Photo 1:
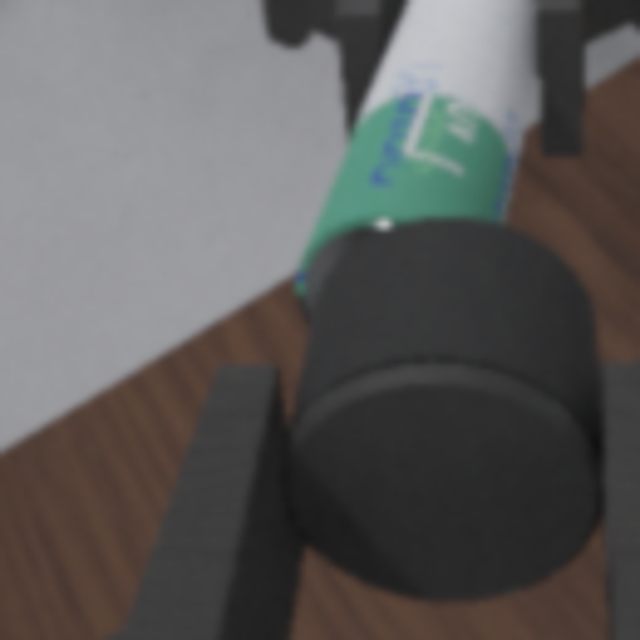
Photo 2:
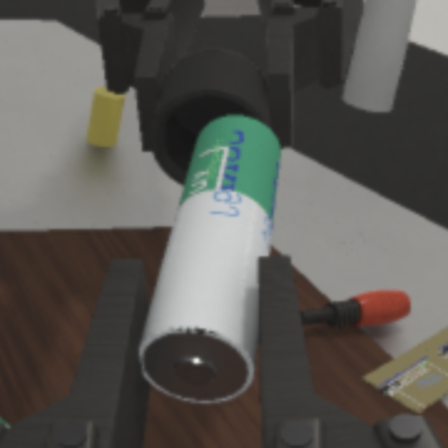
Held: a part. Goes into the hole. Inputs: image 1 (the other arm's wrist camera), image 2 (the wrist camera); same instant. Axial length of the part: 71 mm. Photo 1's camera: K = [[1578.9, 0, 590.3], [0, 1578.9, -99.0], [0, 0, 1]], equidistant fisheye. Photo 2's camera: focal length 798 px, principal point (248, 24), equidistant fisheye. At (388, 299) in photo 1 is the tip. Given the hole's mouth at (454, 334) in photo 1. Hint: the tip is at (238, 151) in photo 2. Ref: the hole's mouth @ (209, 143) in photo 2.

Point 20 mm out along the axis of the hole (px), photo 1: (462, 231)
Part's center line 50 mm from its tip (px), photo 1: (452, 97)
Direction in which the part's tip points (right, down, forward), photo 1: [-0.06, 0.33, -0.94]
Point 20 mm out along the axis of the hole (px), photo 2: (205, 187)
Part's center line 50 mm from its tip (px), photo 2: (210, 292)
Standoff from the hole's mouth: 6 mm
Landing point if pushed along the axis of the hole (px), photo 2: (239, 139)
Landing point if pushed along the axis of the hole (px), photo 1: (384, 329)

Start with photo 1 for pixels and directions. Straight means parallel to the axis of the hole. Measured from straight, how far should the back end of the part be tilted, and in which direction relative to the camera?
1.6°, toward the camera

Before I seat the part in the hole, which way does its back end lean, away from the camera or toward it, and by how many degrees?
Away from the camera, by 1.6 degrees.

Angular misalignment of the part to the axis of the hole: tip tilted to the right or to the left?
Left

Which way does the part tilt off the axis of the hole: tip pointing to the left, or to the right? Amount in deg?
Left, 5.3°

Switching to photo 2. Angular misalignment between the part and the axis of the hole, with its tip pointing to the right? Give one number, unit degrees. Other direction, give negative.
+4.6
